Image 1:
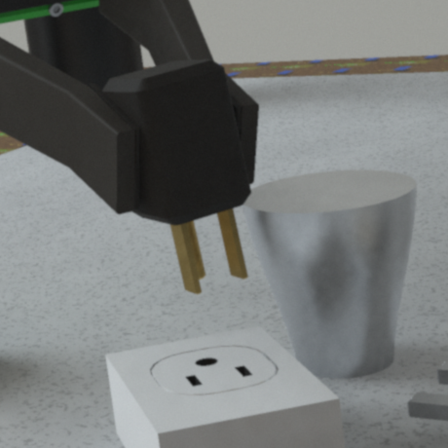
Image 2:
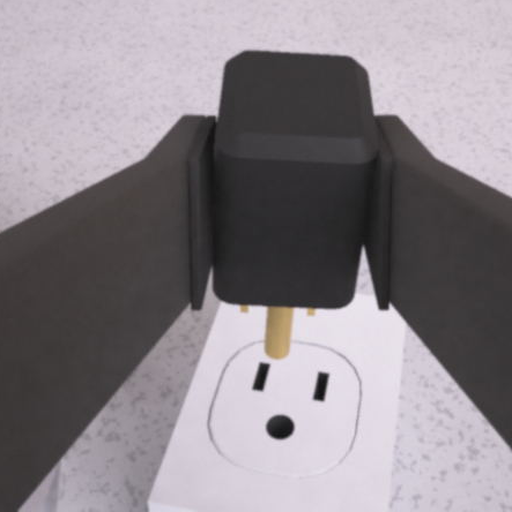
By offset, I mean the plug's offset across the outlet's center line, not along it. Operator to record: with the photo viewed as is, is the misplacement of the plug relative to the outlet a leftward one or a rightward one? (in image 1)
Rightward

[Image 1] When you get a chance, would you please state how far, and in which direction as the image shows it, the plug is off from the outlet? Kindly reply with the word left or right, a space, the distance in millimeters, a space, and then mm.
right 1.3 mm

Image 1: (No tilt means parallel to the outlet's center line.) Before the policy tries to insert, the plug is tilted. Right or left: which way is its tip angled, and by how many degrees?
Right, 5 degrees

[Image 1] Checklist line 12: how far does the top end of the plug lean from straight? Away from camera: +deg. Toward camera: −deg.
2°

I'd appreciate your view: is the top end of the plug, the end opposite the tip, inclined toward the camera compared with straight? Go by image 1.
No

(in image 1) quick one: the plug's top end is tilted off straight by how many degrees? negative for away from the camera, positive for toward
-2°

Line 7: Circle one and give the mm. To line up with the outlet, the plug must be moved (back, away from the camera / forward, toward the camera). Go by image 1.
Forward, toward the camera, 1.0 mm
